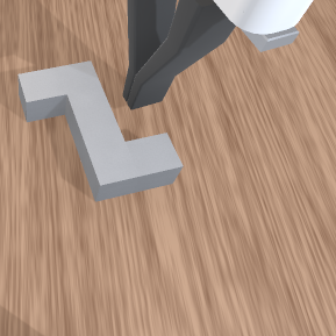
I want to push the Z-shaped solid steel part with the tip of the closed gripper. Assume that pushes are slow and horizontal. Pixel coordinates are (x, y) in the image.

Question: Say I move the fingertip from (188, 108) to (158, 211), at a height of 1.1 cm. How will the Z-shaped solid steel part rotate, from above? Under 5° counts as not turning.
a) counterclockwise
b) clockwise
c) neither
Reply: b
